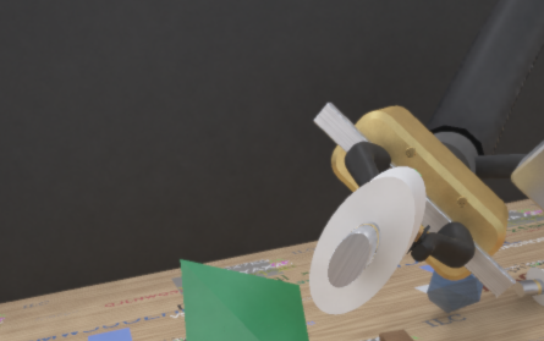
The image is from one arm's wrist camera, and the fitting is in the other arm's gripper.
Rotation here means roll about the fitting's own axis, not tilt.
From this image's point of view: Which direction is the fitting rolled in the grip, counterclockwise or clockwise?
counterclockwise
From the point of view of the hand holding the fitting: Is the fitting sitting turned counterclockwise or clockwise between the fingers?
clockwise
